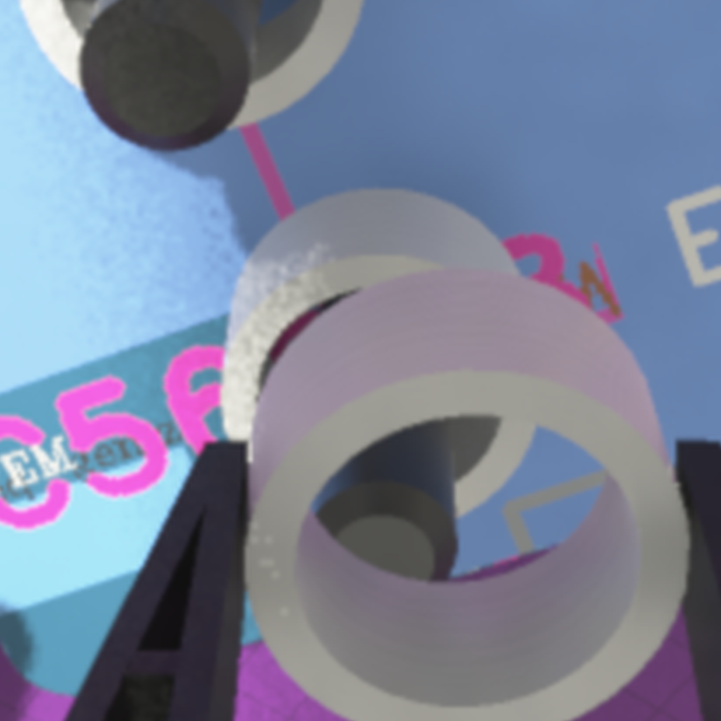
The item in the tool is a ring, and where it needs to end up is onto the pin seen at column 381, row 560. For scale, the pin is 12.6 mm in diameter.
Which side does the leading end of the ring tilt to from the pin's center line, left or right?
left
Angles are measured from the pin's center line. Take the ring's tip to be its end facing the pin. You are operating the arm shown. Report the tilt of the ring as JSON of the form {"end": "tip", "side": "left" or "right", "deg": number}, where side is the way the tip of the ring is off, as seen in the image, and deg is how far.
{"end": "tip", "side": "left", "deg": 2}
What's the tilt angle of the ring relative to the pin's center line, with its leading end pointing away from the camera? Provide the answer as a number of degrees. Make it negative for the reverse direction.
0
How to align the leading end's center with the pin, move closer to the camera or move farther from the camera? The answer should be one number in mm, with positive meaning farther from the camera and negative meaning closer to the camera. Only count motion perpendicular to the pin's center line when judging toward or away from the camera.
17.3
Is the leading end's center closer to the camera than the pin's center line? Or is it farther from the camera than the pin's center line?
closer
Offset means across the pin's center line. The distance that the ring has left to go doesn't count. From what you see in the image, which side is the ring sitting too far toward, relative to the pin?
The right
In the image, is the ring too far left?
No
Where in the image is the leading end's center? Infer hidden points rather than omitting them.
[453, 450]
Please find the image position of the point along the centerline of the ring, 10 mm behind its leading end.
[462, 524]
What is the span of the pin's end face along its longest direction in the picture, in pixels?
106
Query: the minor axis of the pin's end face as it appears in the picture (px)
89
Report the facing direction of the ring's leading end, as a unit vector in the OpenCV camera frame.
[-0.04, -0.46, 0.89]
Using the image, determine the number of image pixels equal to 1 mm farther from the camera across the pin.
10.4
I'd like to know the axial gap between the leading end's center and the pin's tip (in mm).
12.4
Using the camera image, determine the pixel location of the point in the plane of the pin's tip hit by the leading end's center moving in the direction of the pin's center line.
[448, 369]
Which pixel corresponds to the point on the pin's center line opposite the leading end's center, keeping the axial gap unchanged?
[381, 650]
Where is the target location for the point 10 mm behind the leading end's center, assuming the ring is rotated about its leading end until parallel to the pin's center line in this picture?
[458, 524]
